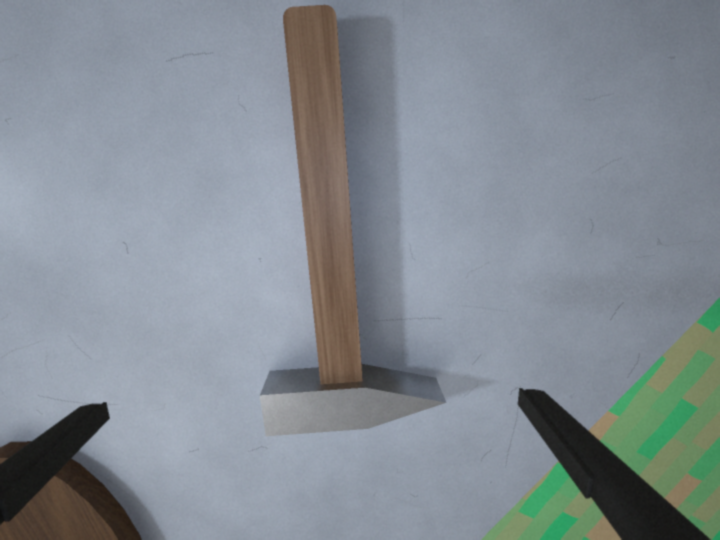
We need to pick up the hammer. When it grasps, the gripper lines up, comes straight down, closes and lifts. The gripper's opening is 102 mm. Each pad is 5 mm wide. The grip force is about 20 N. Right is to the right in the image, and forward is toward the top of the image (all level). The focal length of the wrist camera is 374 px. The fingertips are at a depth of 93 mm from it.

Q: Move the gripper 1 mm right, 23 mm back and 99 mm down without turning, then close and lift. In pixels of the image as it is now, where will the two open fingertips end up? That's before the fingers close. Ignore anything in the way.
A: (236, 331) and (432, 326)

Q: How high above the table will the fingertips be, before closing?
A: 7 mm

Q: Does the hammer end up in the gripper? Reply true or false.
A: true

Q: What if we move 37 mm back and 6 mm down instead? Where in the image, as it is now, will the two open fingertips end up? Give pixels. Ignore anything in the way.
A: (143, 510) and (495, 496)

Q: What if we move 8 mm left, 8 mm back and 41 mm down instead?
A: (161, 359) and (444, 351)

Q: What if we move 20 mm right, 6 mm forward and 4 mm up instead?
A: (180, 396) and (611, 382)

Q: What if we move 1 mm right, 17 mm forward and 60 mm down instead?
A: (200, 278) and (459, 271)

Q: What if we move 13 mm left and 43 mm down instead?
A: (146, 336) and (429, 327)

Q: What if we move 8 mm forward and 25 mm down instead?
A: (155, 337) and (485, 327)

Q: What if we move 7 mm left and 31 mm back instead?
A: (102, 512) and (480, 497)
